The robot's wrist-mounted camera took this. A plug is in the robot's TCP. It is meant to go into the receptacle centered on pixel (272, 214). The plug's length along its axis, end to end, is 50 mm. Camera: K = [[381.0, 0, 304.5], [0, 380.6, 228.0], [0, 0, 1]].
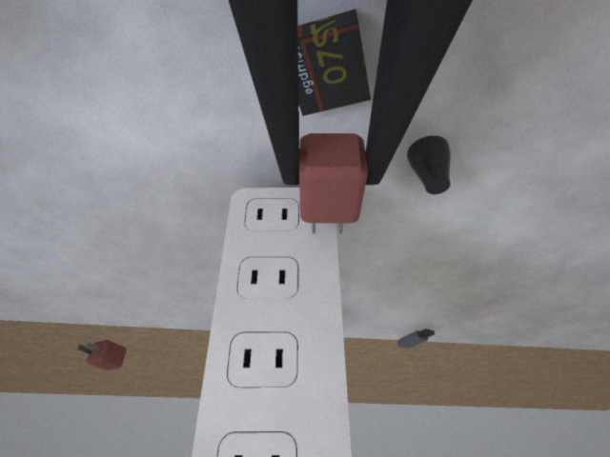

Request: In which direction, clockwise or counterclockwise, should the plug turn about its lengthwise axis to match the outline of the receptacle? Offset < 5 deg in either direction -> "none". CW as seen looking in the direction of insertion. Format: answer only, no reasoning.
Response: none

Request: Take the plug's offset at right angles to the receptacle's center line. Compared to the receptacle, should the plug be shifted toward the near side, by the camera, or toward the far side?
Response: Toward the far side, 16 mm.
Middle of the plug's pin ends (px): (326,229)
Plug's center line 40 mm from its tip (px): (331,168)
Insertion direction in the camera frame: [0.00, 0.60, 0.80]
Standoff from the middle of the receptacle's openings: 7 mm
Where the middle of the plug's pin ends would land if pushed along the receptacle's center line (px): (326,237)
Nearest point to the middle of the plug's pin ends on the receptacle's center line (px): (271,204)
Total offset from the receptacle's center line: 31 mm
